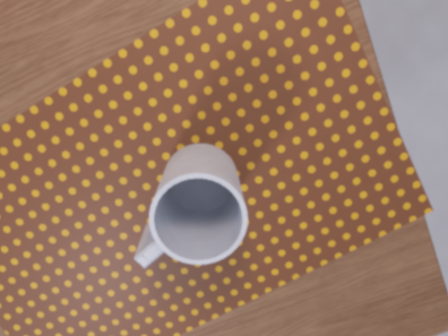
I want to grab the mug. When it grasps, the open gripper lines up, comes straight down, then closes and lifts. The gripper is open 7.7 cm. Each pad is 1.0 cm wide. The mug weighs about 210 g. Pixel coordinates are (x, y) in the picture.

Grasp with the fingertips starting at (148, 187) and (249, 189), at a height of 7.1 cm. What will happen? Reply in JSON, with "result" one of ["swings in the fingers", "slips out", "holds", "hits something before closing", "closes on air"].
{"result": "holds"}
